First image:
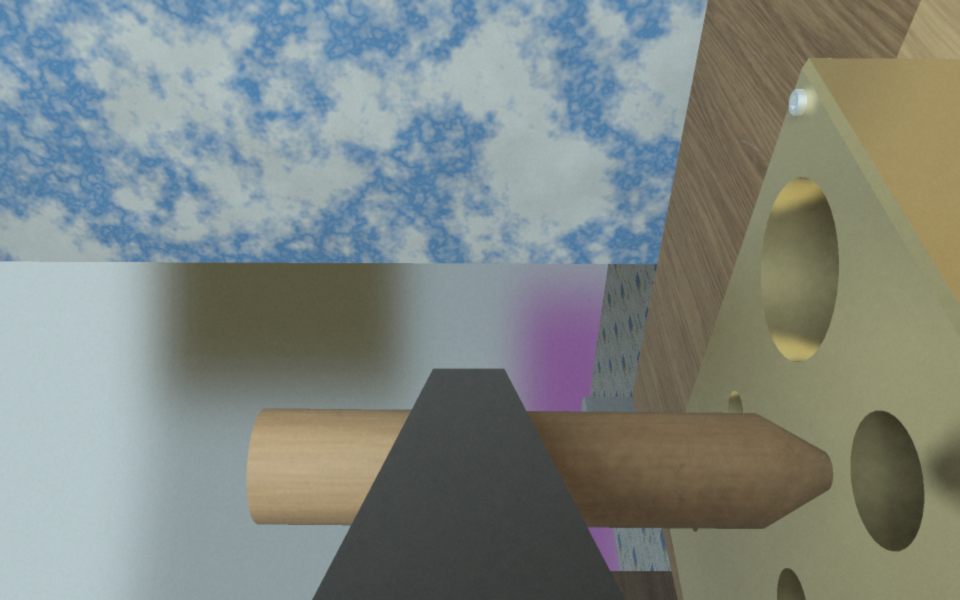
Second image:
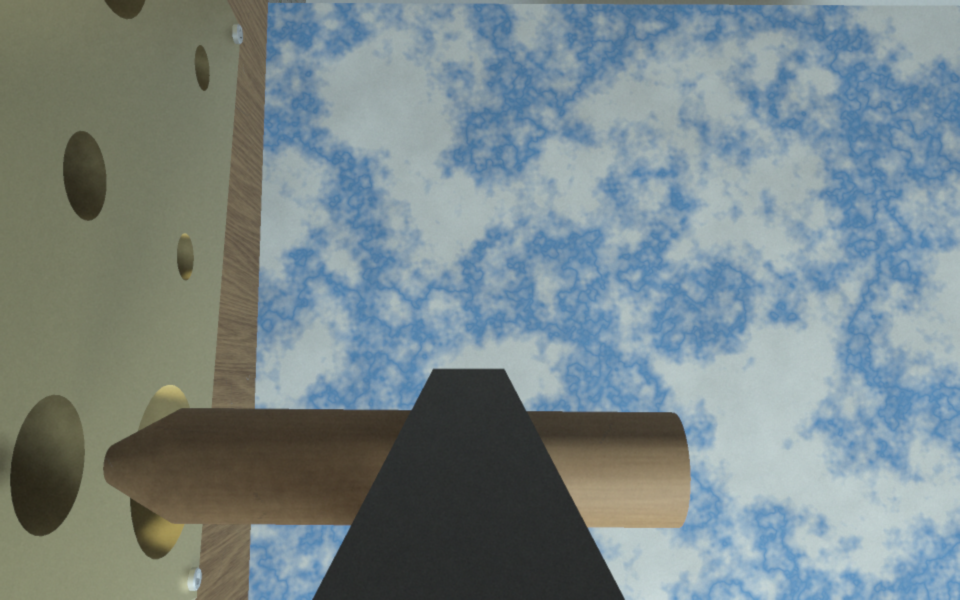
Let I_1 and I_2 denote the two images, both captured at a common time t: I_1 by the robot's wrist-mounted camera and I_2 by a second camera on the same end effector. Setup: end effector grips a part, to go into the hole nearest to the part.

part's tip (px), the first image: (824, 470)
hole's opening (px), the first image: (884, 479)
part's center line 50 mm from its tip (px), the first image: (470, 467)
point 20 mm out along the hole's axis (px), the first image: (741, 479)
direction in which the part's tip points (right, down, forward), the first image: [1.00, 0.01, 0.00]
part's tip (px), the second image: (112, 464)
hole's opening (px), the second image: (50, 464)
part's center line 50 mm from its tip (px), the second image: (466, 467)
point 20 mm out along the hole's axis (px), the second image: (194, 464)
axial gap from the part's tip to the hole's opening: 8 mm
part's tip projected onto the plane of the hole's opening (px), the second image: (56, 464)
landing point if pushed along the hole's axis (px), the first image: (880, 471)

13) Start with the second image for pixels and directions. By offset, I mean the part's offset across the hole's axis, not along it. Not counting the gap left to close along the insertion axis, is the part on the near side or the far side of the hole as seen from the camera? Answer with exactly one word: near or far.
far

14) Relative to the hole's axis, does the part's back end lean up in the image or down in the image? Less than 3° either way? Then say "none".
none
